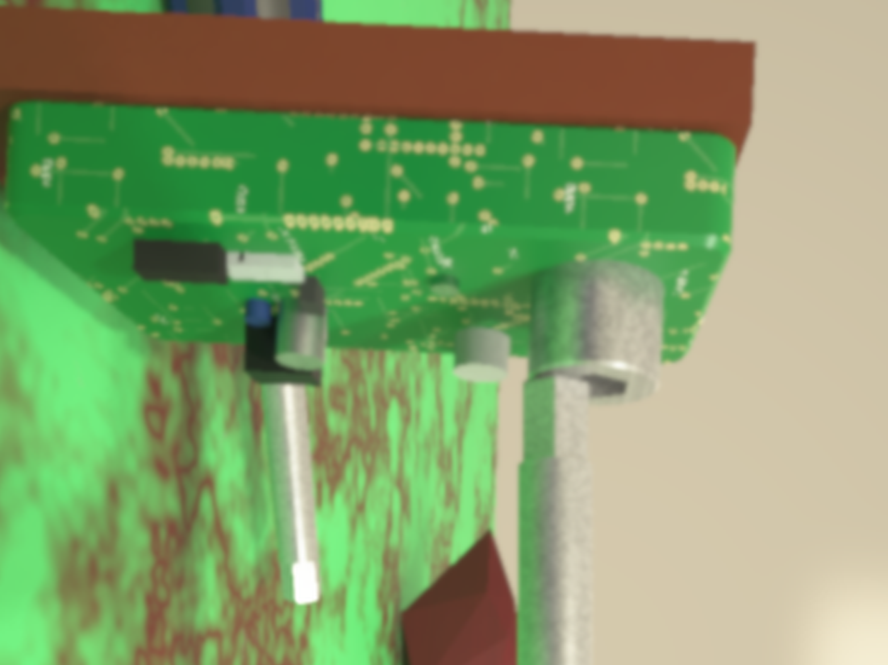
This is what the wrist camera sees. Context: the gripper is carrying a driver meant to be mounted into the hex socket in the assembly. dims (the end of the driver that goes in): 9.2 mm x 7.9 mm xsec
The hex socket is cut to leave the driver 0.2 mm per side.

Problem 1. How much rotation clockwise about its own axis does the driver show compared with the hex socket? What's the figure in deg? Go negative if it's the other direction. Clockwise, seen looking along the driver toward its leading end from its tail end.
0
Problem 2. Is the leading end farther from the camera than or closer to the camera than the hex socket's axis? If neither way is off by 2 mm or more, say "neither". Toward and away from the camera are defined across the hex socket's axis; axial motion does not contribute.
neither
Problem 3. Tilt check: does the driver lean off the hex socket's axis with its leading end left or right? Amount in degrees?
Left, 3 degrees
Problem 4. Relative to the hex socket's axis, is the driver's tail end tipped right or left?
Right
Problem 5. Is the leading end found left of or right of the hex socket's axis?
Left
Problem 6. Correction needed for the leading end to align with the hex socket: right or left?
Right
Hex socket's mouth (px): [592, 386]
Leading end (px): [555, 384]
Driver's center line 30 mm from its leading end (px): [555, 628]
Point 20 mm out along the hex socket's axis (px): [585, 547]
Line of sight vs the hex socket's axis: 72 degrees
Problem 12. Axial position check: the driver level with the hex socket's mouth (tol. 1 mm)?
Yes
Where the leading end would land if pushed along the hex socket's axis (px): [555, 382]
